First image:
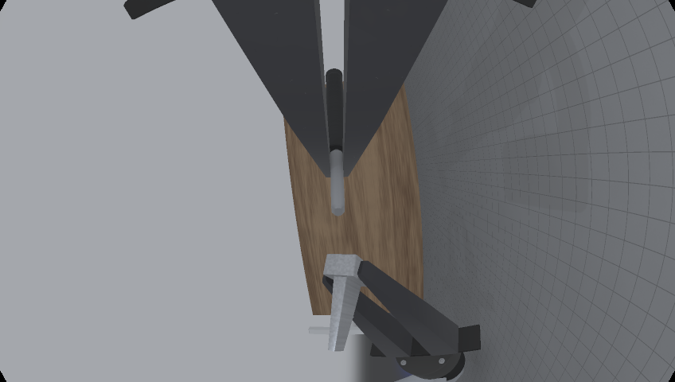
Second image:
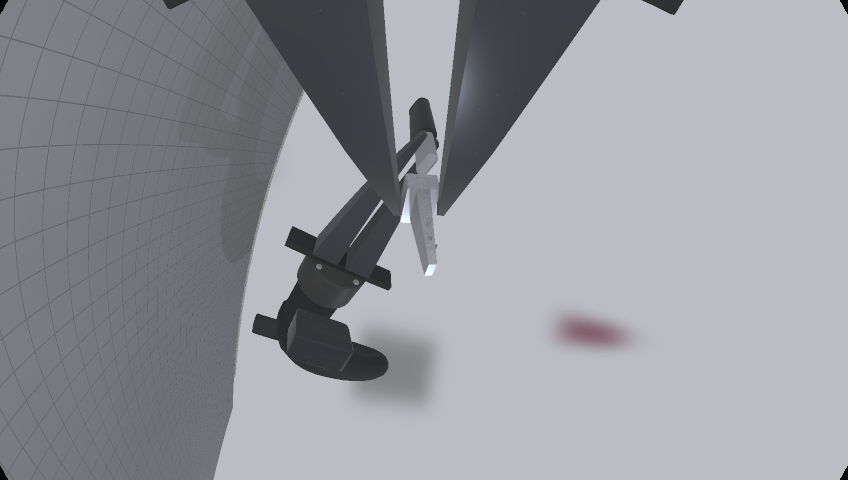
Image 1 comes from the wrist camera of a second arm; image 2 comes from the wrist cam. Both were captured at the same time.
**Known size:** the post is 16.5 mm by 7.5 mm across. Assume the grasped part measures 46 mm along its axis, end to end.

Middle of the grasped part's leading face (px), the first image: [351, 261]
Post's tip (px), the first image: [338, 212]
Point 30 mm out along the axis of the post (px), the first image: [339, 265]
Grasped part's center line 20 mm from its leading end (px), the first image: [345, 299]
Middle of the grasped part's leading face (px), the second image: [417, 191]
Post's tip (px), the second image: [427, 166]
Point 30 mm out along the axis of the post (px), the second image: [431, 194]
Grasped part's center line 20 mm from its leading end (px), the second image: [422, 222]
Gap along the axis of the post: 28.6 mm
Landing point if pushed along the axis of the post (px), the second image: [415, 165]
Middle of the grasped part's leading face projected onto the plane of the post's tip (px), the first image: [349, 209]
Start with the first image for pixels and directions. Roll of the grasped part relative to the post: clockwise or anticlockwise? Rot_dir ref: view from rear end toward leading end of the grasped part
Anticlockwise
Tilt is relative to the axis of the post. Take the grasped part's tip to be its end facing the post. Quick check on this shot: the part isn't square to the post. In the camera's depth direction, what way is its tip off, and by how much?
Away from the camera, 7°
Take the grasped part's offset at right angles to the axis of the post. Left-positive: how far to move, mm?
6.1 mm
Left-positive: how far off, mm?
-6.1 mm
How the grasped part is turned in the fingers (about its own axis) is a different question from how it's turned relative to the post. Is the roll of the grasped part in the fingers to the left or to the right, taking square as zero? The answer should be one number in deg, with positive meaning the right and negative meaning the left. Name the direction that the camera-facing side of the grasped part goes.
10
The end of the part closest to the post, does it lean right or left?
It leans right.
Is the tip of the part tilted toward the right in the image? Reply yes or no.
yes
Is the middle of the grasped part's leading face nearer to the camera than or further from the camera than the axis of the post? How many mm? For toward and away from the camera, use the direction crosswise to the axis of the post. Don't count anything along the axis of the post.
3.5 mm nearer
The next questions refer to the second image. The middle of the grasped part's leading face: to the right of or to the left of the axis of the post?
Left
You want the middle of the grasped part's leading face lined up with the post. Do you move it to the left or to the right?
Right
